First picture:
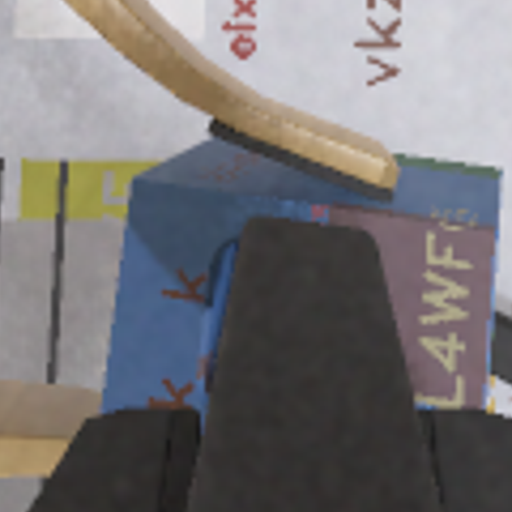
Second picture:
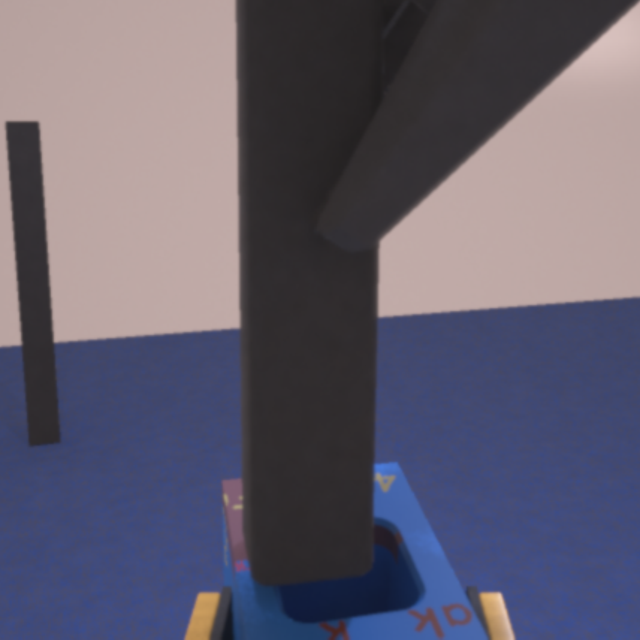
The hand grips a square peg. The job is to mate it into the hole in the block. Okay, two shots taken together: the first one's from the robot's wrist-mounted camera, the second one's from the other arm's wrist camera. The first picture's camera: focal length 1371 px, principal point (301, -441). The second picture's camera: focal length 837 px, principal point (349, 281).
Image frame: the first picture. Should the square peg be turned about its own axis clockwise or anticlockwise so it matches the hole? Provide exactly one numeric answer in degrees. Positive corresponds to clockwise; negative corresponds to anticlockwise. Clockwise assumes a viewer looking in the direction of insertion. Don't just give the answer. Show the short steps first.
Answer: Across its tip, its midline runs from (242, 286) to (364, 303)
Matched to the hole, that would run from (242, 287) to (364, 302)
So it's rolled about 1° clockwise
=> -1
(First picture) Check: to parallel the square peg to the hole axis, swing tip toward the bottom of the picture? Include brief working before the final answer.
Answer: Tip at (303, 295)
50 mm back along its center line: (304, 477)
If it were straight, that would be at (197, 446)
The difference has a component of 28.1 px toward the bottom of the picture
At about 16.15 px/mm, that's 28.1 / 16.15 = 1.7 mm
Its rear end leans asin(1.7 / 50) = 2° that way, so its tip points toward the top of the picture
=> Yes
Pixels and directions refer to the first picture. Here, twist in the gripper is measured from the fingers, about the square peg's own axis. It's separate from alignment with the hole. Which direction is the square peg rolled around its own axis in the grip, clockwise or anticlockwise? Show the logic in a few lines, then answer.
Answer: Across its tip, its midline runs from (242, 286) to (364, 303)
Square in the fingers, that would run from (241, 295) to (364, 295)
So it's rolled about 7° clockwise
=> Clockwise
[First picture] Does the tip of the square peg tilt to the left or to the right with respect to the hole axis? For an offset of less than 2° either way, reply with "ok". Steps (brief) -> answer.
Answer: Tip at (303, 295)
50 mm back along its center line: (304, 477)
If it were straight, that would be at (197, 446)
The difference has a component of 105.9 px to the right
At about 13.83 px/mm, that's 105.9 / 13.83 = 7.7 mm
Its rear end leans asin(7.7 / 50) = 9° that way, so its tip points to the left
=> Left
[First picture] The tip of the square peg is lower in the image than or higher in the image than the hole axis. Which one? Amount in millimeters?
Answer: Higher, 4.3 mm
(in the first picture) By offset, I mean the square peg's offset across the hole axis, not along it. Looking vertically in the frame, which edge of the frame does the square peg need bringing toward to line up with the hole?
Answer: The bottom edge
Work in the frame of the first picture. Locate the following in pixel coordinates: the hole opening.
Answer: (285, 336)
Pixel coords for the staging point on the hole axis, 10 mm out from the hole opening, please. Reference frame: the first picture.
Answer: (268, 361)
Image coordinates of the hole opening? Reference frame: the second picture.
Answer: (342, 565)
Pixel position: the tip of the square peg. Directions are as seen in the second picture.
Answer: (305, 553)
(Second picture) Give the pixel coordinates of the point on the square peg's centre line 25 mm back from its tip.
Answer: (305, 362)
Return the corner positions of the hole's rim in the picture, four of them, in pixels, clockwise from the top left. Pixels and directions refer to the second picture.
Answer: (266, 531), (388, 517), (426, 602), (287, 622)
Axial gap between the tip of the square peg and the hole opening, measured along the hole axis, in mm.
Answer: 1.2 mm
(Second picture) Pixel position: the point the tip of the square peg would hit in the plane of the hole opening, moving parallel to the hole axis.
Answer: (305, 561)
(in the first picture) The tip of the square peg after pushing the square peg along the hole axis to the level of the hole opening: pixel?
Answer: (305, 292)
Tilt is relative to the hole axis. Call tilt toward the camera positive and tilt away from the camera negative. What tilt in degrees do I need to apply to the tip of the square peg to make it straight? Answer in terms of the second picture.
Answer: -9°
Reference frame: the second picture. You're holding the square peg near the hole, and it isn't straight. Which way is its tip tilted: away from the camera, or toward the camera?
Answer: toward
